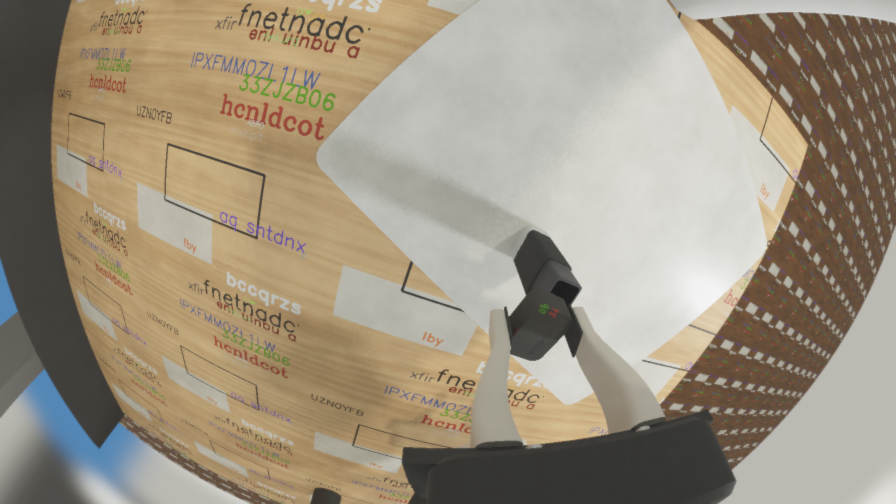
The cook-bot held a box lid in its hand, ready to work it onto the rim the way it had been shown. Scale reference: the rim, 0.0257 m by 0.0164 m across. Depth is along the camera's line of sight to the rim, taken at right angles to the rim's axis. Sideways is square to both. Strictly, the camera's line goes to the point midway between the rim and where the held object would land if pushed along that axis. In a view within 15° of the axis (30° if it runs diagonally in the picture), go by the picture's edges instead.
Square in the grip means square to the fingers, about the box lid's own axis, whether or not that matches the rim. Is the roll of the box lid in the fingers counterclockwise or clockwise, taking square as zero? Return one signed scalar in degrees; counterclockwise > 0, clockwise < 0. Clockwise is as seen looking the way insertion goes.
-28
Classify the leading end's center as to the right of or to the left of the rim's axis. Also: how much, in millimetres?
Left, 15 mm
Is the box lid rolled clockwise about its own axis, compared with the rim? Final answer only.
Yes
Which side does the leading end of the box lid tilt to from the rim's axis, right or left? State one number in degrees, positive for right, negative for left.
2
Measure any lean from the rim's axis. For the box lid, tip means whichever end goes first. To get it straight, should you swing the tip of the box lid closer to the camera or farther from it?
farther
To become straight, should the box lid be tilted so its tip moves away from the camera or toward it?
It should be tilted so its tip moves away from the camera.
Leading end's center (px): (532, 316)
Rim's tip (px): (558, 301)
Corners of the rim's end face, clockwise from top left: (558, 275), (583, 286), (558, 324), (533, 315)
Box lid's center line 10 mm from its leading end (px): (537, 330)
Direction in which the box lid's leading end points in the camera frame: [0.00, -0.50, 0.87]
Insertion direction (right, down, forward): [0.01, -0.40, 0.92]
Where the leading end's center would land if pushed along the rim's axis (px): (528, 302)
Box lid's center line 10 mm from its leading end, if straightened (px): (537, 328)
